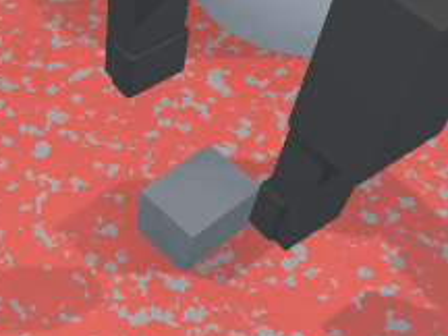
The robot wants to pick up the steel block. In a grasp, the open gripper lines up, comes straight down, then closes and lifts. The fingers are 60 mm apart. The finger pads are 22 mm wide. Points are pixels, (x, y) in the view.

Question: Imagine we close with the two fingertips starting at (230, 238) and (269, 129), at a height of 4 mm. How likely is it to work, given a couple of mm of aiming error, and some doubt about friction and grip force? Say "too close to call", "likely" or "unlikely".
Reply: unlikely
